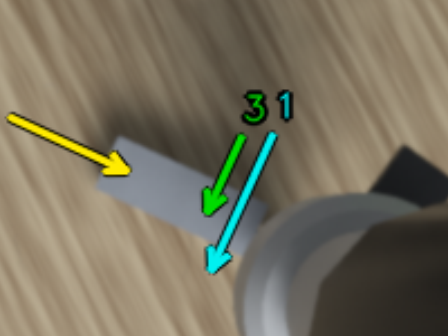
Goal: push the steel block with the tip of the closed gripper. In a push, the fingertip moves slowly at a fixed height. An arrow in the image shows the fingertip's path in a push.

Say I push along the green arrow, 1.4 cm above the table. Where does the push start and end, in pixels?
From [241, 137] to [207, 211]

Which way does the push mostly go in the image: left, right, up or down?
down

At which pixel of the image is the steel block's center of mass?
[180, 197]

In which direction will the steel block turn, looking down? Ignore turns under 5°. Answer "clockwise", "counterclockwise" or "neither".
clockwise
